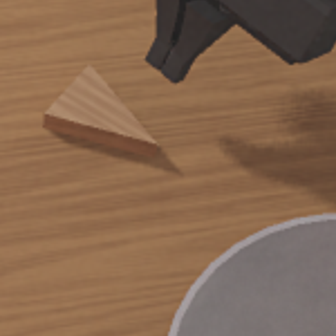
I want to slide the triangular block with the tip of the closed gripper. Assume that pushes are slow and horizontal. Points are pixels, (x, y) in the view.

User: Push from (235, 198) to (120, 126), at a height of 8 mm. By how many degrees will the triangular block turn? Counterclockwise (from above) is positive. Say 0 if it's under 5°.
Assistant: 0
